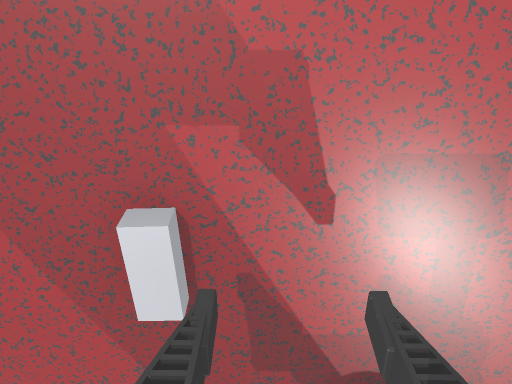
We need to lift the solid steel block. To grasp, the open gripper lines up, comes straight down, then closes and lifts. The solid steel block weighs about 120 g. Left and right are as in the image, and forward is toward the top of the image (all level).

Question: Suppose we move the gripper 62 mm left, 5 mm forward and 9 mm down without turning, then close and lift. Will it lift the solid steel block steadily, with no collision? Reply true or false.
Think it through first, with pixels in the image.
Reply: Open fingertips: [61, 275] and [203, 277]
Their height above the table: 23 mm
Way in: clear.
Between the pads: nothing. They close 9 mm short of it.
Answer: false

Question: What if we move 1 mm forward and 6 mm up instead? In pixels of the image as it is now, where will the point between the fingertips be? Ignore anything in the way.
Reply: [292, 315]

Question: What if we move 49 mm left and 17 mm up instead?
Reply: [151, 337]

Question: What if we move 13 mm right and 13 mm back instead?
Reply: [323, 330]
